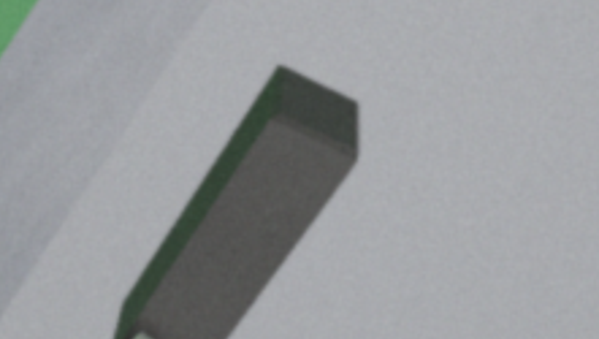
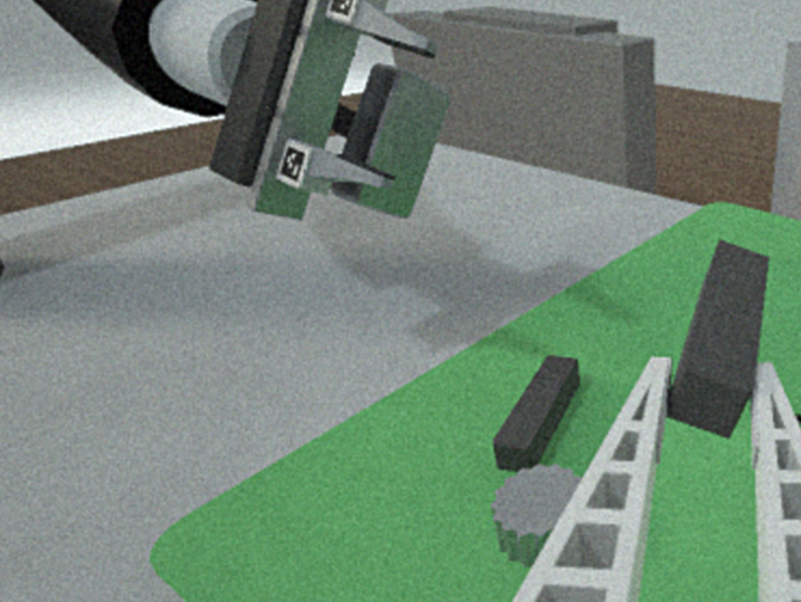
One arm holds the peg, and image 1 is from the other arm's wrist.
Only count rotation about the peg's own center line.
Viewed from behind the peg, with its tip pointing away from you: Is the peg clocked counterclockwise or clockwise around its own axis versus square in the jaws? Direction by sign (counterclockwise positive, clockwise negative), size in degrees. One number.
-16
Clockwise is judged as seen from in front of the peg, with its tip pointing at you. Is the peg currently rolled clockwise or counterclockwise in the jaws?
Counterclockwise
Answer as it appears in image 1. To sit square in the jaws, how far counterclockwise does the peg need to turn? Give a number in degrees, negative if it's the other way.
-16
